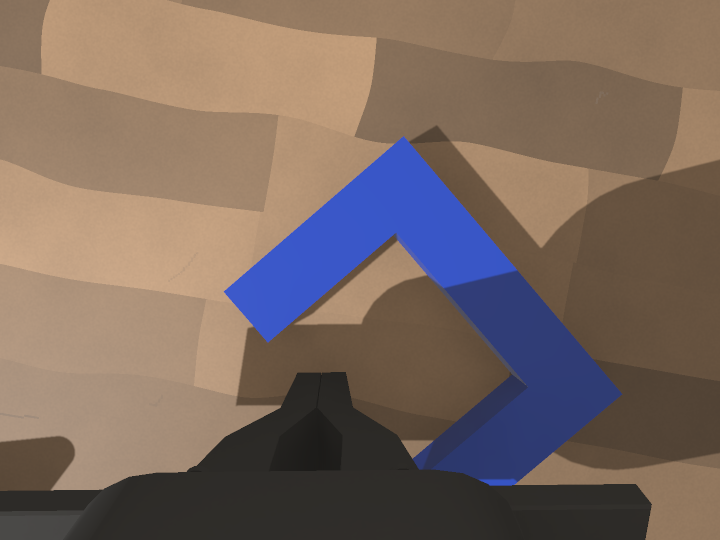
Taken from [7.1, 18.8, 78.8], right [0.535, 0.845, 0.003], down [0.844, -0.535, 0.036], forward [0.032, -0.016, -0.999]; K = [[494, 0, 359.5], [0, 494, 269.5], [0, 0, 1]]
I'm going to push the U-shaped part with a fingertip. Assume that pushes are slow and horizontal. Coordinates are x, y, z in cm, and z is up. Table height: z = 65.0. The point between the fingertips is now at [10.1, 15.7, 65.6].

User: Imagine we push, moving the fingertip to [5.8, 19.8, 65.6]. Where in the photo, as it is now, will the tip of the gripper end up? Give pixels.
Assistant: [363, 190]

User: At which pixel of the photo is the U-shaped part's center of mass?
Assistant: [439, 322]

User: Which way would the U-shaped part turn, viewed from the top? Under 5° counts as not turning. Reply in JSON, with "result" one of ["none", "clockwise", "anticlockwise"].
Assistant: {"result": "clockwise"}

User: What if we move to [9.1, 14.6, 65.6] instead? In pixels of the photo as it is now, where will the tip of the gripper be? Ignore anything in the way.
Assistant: [268, 397]

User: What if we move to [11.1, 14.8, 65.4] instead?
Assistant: [312, 453]

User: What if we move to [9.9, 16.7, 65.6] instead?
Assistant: [349, 378]
